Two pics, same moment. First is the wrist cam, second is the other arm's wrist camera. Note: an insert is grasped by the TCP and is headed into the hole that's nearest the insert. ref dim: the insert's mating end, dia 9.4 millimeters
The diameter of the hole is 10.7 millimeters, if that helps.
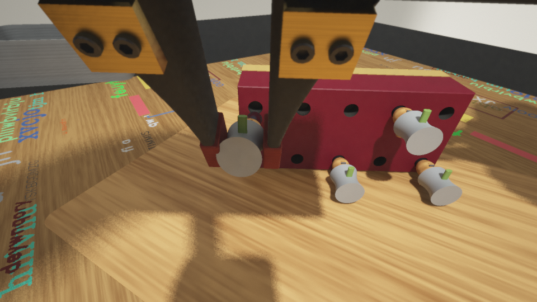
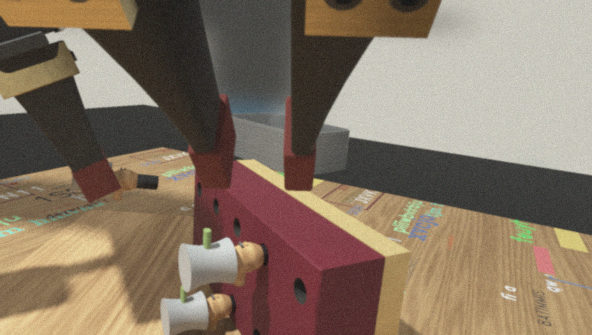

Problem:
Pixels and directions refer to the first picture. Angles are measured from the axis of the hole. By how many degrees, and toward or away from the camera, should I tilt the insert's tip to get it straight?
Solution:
8 degrees, toward the camera.
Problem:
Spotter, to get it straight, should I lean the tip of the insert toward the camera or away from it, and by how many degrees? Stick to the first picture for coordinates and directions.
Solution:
Toward the camera, 8°
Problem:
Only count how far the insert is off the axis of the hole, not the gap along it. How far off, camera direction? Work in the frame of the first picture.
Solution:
7 mm too close to the camera.
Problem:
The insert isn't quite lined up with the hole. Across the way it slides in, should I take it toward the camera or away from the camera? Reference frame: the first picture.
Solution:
away
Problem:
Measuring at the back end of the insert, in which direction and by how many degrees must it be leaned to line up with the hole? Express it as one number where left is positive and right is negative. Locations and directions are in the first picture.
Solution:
-6°
